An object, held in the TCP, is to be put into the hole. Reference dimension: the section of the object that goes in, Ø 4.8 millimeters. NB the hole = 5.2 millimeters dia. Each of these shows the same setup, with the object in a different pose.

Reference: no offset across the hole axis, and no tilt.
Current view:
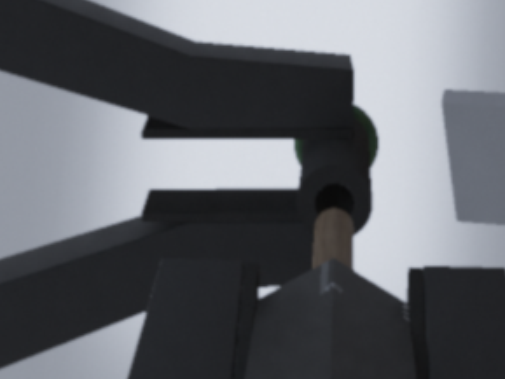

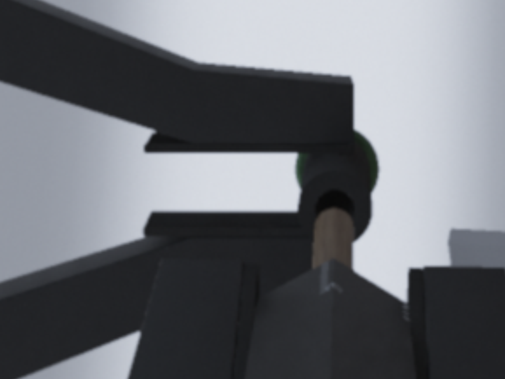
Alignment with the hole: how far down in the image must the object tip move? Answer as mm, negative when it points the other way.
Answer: +0.2
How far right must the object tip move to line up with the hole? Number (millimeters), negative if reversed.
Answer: 0.0
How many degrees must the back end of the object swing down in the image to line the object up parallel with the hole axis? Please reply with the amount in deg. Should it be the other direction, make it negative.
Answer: -5

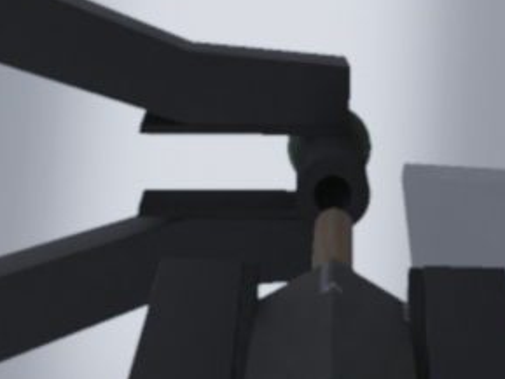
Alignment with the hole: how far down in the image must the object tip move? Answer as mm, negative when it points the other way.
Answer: -1.3
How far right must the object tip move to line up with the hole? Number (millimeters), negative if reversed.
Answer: +0.1
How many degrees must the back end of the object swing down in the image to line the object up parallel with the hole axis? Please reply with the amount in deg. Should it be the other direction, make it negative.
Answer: -3
